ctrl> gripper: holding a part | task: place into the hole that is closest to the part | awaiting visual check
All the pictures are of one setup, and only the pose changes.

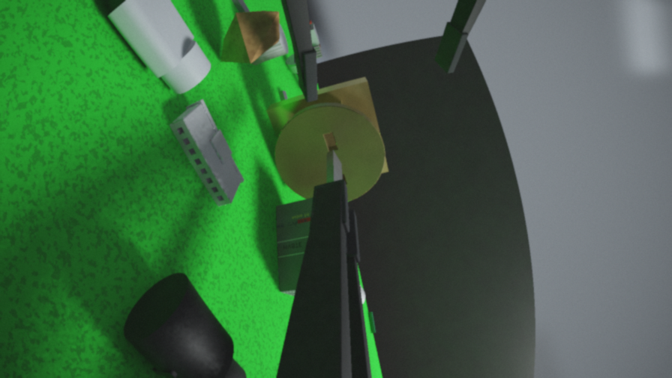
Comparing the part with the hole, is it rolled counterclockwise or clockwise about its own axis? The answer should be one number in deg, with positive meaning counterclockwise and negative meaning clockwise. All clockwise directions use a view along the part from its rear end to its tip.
11

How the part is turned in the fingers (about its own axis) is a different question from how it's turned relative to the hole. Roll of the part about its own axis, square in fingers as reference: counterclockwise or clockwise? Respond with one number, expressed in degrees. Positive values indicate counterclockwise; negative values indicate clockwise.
11

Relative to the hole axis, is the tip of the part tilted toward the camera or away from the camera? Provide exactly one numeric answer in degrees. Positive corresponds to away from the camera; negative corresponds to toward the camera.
-4

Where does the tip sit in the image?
(334, 158)

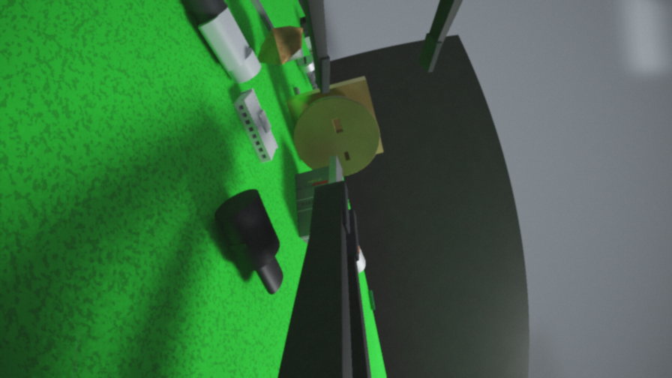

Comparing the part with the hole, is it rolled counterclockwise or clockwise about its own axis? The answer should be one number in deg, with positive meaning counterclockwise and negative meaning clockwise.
4

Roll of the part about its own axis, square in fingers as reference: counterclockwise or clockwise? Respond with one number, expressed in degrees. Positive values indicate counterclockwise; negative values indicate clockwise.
4

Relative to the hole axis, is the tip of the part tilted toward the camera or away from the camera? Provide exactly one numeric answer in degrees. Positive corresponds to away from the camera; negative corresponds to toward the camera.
0

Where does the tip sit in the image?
(336, 163)

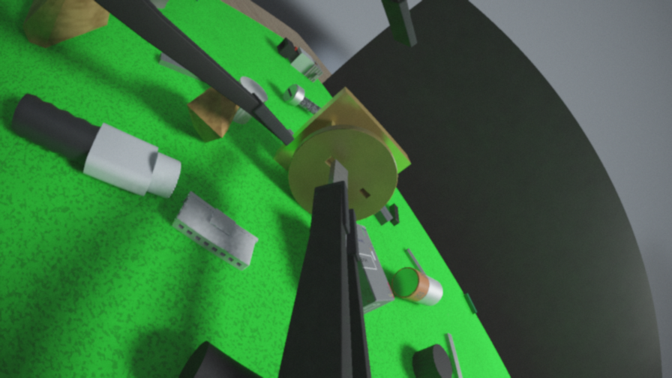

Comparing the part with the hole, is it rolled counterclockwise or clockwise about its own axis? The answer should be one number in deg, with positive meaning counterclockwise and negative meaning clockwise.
0

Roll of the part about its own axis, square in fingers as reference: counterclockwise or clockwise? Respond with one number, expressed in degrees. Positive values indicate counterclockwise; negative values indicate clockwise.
28

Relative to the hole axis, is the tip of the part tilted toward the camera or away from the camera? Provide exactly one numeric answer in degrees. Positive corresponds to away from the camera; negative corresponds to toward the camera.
2

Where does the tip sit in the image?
(339, 167)

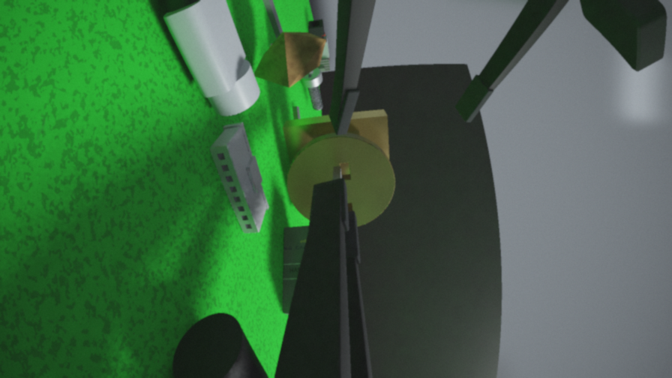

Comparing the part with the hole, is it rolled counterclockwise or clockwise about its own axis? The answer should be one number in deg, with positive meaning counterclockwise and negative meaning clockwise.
0

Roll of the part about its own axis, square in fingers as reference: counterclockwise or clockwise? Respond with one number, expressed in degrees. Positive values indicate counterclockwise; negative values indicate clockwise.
-9

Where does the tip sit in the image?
(337, 174)

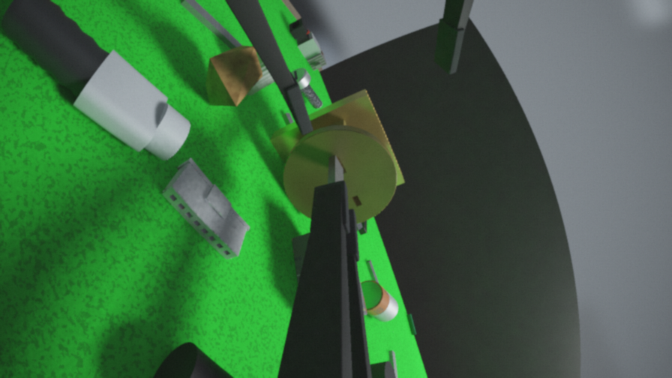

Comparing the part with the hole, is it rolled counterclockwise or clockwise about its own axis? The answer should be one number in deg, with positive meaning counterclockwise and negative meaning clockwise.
0

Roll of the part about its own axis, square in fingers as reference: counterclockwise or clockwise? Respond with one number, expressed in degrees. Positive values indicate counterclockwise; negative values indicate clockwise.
10

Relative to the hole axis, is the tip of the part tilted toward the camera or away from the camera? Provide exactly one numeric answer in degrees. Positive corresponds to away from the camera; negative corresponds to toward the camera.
0

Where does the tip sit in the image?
(336, 163)

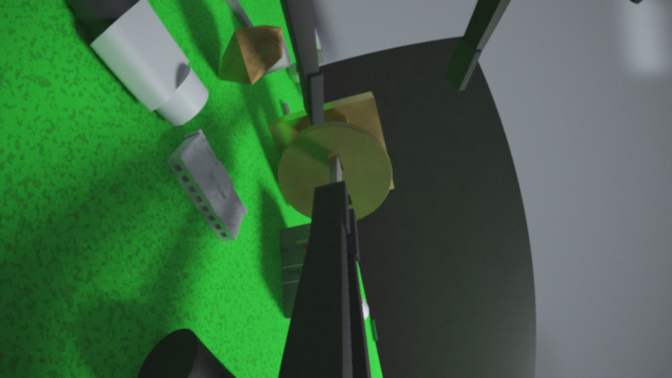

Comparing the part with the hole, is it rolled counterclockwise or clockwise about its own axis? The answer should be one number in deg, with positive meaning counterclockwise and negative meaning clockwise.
0

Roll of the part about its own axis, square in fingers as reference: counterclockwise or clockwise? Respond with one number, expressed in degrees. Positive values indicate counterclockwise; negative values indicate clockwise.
0

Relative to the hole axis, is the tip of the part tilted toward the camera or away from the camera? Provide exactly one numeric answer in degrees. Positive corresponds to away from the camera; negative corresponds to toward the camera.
0

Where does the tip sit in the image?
(336, 163)

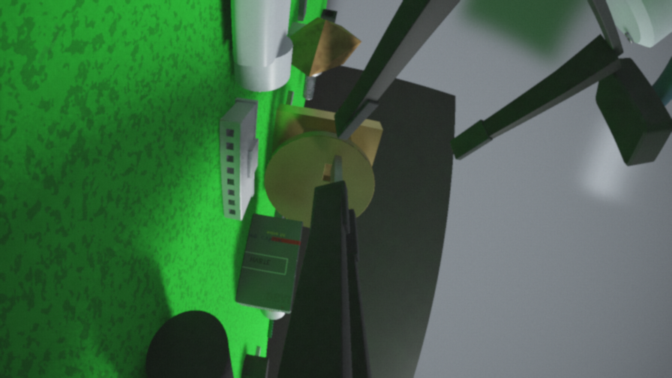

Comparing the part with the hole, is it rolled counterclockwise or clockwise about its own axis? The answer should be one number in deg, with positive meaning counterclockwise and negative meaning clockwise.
-3

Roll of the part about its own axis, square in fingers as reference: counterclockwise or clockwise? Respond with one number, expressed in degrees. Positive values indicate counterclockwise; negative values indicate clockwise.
-30

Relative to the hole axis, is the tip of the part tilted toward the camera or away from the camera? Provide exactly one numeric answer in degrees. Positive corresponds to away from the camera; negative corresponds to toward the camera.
0

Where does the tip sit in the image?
(336, 163)

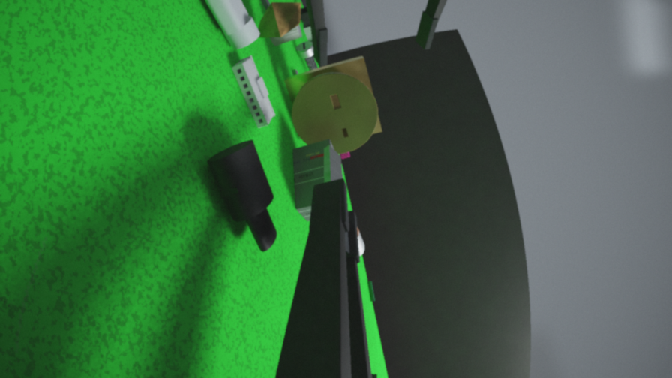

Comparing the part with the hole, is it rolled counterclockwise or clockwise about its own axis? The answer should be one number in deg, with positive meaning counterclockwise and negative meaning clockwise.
22

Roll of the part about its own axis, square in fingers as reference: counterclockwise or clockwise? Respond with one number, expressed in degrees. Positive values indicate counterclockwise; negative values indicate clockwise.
22

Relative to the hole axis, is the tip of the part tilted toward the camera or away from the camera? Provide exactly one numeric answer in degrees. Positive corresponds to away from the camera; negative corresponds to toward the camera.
-8

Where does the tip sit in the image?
(332, 152)
